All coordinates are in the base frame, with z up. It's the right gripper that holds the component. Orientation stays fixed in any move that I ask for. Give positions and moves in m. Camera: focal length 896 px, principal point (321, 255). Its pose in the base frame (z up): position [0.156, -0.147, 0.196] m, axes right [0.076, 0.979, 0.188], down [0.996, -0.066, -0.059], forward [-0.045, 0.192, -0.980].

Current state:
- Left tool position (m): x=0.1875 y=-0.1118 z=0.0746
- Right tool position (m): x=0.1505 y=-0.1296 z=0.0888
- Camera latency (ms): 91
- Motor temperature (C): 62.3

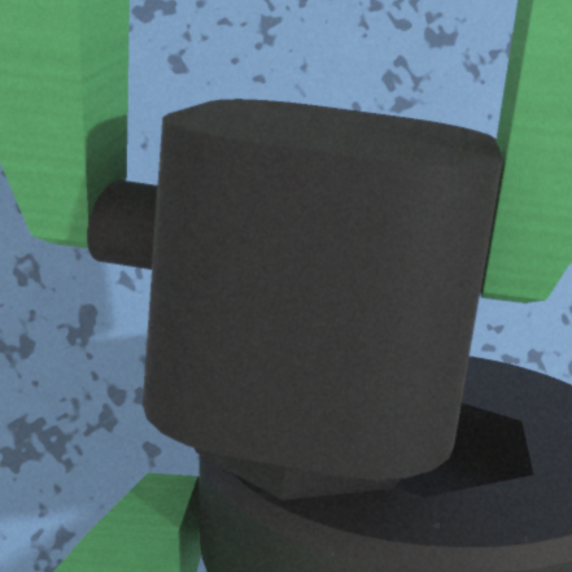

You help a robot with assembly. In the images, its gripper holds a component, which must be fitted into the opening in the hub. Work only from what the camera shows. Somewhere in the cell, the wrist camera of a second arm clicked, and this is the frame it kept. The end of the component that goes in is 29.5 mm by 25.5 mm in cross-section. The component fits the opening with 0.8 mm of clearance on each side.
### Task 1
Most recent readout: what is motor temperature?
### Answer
62.3 C
